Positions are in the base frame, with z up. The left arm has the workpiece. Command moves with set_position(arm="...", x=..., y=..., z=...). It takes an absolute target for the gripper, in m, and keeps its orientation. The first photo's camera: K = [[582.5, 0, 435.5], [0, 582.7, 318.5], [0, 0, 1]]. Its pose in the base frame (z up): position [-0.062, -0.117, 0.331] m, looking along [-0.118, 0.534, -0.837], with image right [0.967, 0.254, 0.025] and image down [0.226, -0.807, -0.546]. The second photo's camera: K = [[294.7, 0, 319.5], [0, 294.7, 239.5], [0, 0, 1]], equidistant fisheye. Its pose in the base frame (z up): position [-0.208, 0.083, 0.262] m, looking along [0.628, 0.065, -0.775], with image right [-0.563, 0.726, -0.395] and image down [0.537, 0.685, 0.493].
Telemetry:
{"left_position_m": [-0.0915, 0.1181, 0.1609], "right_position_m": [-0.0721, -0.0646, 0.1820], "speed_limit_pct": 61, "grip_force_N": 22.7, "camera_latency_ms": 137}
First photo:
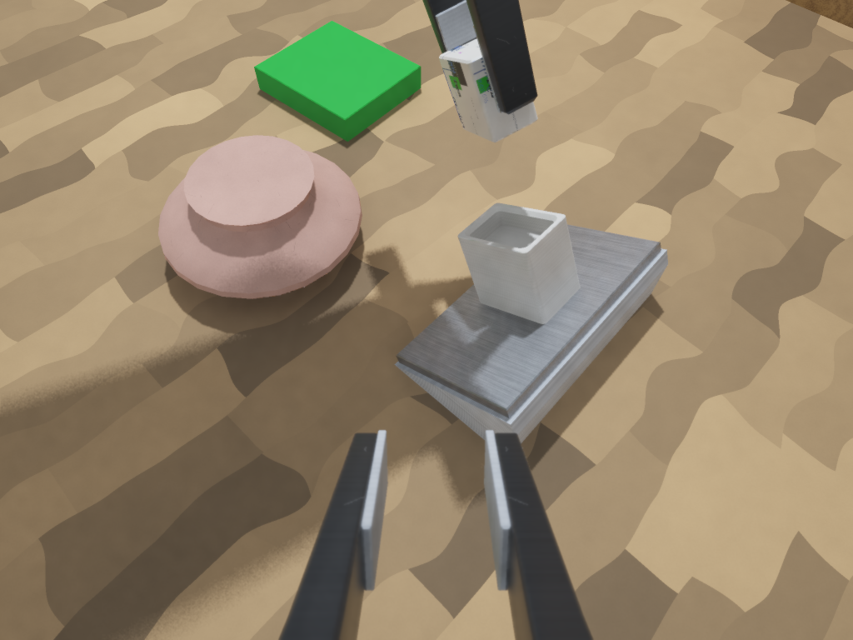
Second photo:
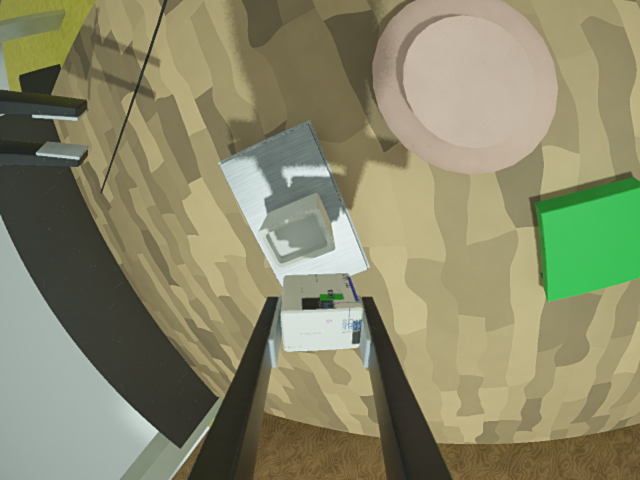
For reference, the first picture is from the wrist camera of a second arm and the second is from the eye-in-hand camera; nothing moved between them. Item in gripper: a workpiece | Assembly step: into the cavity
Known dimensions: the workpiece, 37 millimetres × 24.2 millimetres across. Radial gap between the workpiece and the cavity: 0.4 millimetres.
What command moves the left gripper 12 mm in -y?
set_position(arm="left", x=-0.0915, y=0.1061, z=0.1609)
